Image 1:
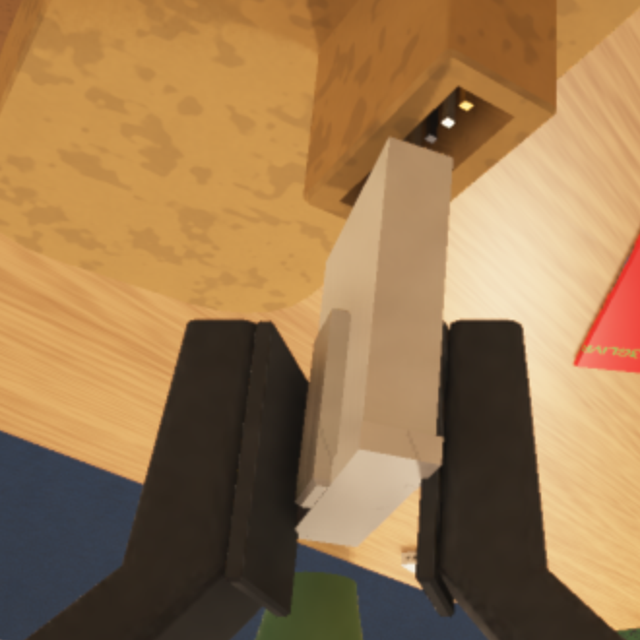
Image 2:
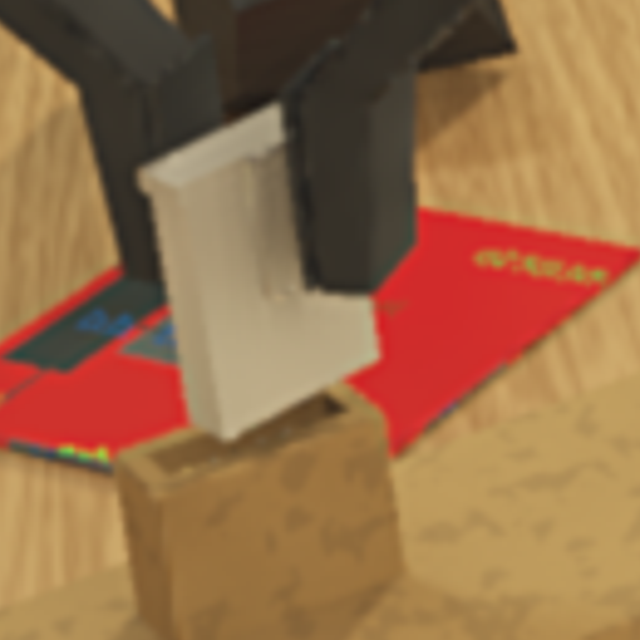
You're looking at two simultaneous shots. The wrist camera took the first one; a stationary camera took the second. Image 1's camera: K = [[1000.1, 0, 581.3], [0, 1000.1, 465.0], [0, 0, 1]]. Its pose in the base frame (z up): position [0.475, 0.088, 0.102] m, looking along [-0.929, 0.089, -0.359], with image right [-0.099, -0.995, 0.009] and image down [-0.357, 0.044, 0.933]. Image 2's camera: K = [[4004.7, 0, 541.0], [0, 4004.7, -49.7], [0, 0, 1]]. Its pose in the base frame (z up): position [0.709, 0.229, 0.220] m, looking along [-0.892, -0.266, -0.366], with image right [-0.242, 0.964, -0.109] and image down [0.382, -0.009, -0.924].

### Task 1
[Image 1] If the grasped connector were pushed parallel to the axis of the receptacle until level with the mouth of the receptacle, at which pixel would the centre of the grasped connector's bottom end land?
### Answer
(387, 179)
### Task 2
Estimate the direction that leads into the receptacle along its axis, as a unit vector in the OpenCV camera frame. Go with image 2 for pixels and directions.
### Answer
[0.11, 0.92, 0.37]
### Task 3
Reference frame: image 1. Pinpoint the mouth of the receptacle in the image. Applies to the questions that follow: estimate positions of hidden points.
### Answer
(422, 161)
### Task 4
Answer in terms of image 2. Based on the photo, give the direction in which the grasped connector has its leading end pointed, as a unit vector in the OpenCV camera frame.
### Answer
[0.11, 0.91, 0.40]
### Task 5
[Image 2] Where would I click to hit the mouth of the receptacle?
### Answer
(247, 432)
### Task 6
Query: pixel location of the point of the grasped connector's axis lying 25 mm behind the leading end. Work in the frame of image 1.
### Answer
(358, 493)
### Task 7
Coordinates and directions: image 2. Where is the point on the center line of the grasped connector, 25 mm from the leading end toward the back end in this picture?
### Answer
(246, 145)
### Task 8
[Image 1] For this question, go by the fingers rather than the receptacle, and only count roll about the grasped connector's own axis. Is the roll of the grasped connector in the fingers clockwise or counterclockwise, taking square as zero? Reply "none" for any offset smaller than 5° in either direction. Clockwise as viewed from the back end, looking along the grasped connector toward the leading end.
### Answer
Clockwise
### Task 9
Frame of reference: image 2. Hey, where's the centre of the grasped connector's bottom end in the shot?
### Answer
(285, 392)
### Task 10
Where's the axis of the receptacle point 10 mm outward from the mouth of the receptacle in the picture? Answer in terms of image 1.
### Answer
(415, 267)
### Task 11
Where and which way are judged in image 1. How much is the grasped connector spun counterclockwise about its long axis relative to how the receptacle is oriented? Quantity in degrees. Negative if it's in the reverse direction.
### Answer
13
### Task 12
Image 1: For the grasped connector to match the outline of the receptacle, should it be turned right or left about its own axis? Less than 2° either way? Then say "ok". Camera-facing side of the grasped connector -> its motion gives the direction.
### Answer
Right
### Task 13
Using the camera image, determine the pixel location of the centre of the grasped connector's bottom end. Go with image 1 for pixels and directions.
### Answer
(385, 210)
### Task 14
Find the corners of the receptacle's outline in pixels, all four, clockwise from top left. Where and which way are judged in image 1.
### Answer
(339, 201), (458, 85), (515, 116), (392, 224)
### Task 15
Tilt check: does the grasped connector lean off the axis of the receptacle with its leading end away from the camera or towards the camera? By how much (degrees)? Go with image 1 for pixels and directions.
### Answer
Away, 2°
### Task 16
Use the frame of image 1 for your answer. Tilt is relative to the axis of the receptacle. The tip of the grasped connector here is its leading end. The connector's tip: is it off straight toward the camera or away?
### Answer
Away, by 2°.
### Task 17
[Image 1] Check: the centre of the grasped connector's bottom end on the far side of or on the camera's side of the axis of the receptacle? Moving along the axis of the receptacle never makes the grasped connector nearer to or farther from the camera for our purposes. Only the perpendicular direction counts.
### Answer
Far side
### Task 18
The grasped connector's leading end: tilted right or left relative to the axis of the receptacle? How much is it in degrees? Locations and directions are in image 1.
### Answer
Right, 1°
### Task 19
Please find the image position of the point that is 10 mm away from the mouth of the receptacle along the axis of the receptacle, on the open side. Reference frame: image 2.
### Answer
(232, 333)
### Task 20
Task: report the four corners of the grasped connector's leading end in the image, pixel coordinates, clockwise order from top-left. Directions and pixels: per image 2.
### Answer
(190, 425), (344, 344), (379, 360), (225, 443)
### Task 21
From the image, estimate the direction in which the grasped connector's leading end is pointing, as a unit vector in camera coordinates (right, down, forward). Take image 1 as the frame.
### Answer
[0.00, -0.92, 0.39]
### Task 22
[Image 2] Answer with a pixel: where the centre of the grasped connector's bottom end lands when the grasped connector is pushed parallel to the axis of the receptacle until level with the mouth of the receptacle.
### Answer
(290, 422)
